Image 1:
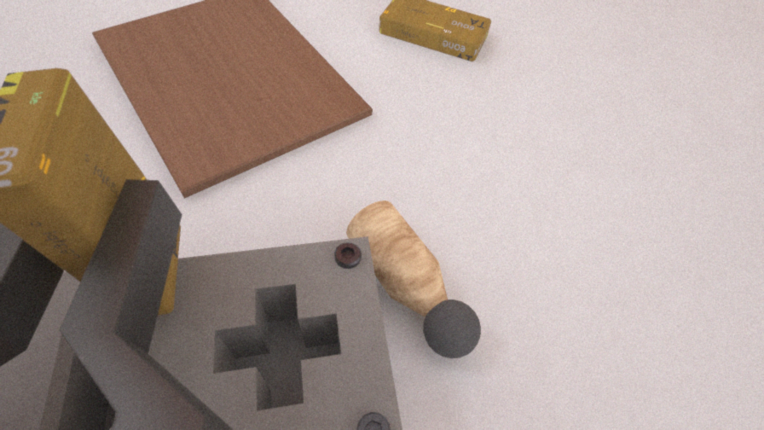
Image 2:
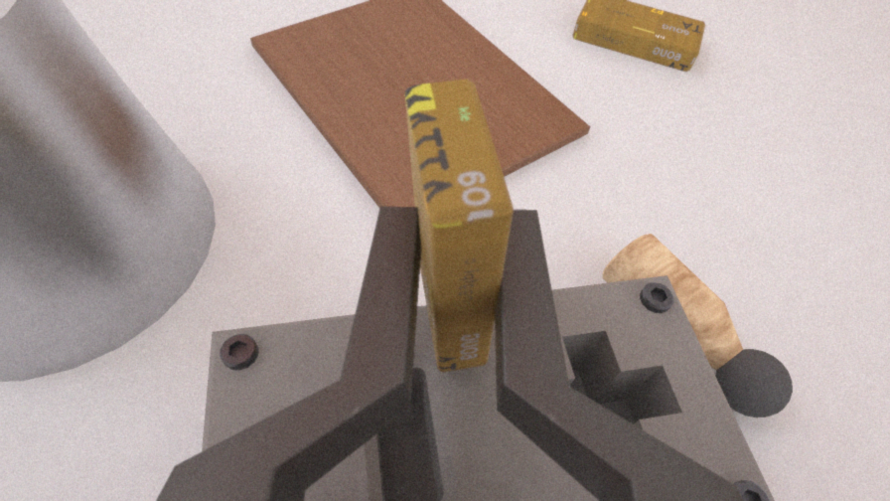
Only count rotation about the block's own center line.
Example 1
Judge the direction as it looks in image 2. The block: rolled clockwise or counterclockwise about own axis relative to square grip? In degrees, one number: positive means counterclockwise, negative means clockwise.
12
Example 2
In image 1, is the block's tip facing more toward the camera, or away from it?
Away
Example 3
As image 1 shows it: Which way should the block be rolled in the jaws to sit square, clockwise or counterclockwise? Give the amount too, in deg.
12 degrees clockwise
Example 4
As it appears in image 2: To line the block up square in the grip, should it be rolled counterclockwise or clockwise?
Clockwise
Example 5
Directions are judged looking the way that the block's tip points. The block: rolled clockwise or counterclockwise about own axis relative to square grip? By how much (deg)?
12 degrees counterclockwise
